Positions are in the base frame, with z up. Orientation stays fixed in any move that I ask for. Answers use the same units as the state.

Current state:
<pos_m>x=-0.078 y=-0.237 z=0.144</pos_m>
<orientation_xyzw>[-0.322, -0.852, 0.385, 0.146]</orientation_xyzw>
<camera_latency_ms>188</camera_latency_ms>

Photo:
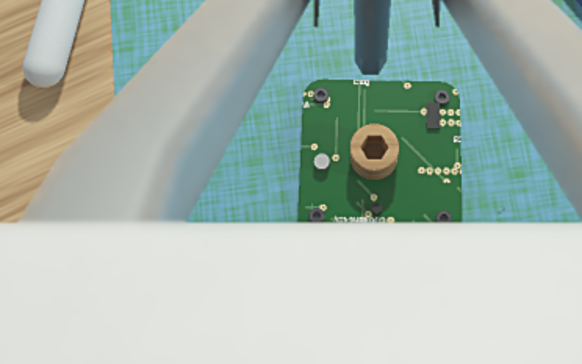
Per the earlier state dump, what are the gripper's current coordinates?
x=-0.078 y=-0.237 z=0.144
